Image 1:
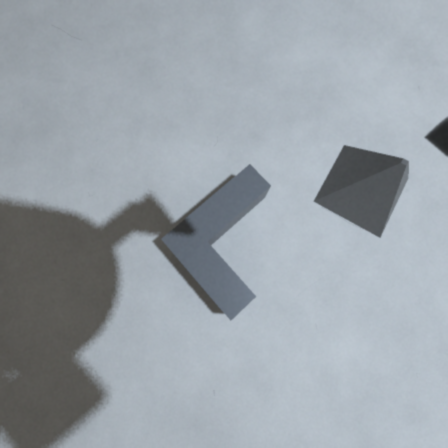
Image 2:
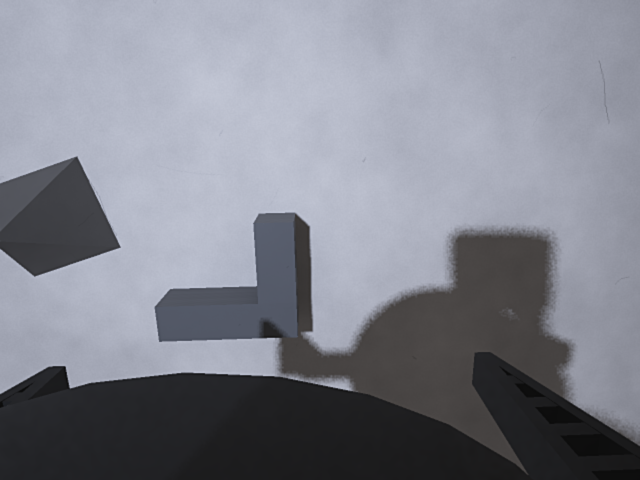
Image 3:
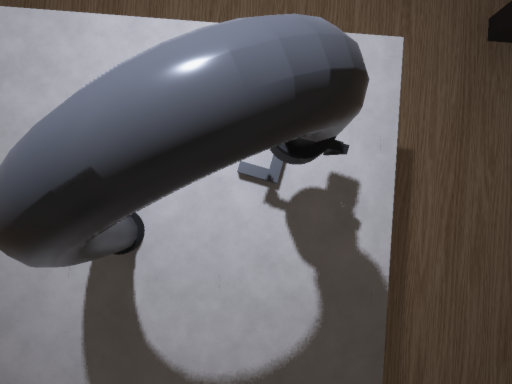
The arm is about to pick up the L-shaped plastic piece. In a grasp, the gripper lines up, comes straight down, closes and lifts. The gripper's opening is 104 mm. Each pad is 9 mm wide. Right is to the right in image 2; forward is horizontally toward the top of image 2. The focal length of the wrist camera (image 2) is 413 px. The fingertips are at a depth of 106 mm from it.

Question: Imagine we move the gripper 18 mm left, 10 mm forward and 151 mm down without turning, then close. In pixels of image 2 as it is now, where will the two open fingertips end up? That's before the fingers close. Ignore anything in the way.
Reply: [174, 221] and [347, 217]

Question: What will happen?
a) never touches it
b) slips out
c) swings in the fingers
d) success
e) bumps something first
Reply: d

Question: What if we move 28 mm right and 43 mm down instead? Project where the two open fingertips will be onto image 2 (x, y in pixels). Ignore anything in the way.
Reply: [214, 309] and [501, 301]

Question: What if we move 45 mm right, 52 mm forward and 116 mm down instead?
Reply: [274, 152] and [481, 148]

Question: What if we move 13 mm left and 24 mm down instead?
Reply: [69, 337] and [402, 326]

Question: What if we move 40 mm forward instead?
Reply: [43, 230] and [488, 219]

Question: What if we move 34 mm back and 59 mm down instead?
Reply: [161, 370] and [410, 362]
